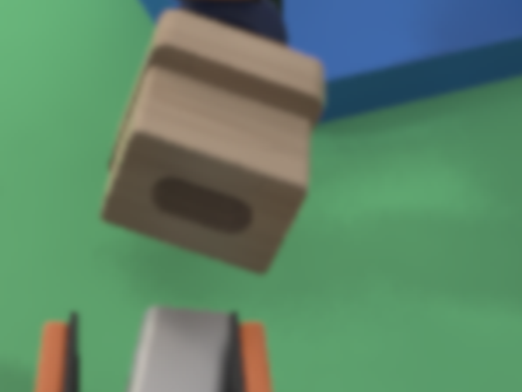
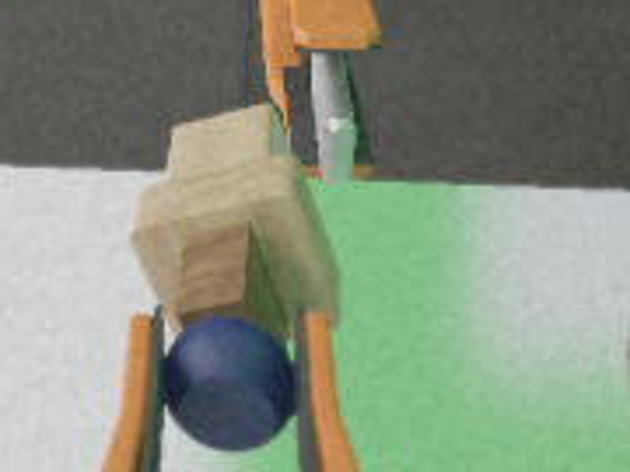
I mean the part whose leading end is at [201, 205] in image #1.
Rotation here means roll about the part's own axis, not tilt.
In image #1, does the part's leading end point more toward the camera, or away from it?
toward
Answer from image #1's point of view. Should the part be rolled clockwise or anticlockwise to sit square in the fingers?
anticlockwise
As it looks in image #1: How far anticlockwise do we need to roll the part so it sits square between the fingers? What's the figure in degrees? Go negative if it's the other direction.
18
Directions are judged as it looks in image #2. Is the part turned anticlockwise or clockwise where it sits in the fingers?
anticlockwise
